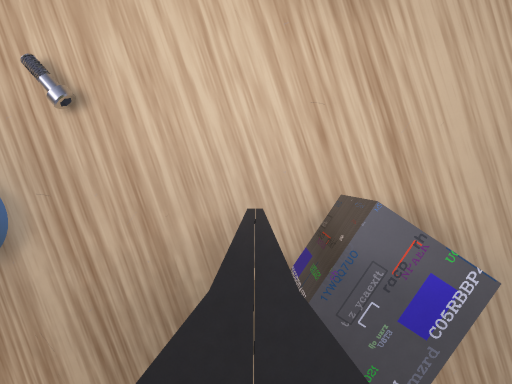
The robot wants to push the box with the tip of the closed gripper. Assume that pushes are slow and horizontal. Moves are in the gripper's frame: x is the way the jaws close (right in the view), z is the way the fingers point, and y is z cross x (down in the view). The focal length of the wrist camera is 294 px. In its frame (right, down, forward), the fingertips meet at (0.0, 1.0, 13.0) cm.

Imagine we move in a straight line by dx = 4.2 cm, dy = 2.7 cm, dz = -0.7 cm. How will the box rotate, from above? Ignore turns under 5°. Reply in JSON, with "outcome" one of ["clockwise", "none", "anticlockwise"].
{"outcome": "none"}

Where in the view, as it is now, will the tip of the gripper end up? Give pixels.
(348, 277)

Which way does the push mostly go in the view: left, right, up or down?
right

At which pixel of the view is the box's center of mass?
(370, 286)

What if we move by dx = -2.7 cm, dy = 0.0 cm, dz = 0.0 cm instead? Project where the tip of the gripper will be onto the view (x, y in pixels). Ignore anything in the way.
(195, 214)

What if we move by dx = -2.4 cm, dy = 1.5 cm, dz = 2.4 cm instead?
(210, 223)
